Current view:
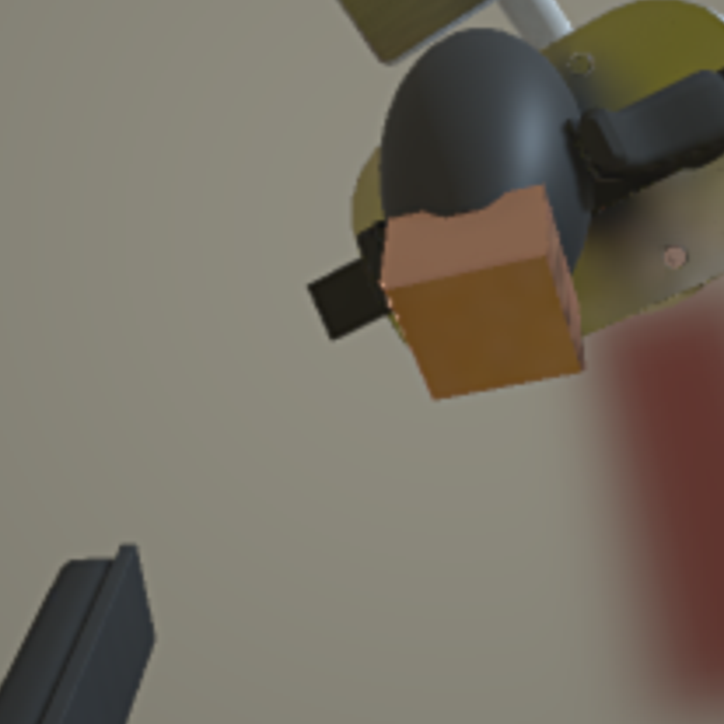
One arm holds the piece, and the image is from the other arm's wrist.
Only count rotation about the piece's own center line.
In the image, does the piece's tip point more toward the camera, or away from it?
toward

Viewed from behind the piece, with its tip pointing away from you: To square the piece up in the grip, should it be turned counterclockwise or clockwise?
clockwise

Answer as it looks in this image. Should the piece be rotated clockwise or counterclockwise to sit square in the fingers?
counterclockwise

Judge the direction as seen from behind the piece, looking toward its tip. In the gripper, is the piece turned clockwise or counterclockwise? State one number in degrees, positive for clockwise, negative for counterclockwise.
-16.7

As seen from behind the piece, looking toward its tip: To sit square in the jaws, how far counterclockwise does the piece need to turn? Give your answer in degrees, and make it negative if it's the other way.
-16.7
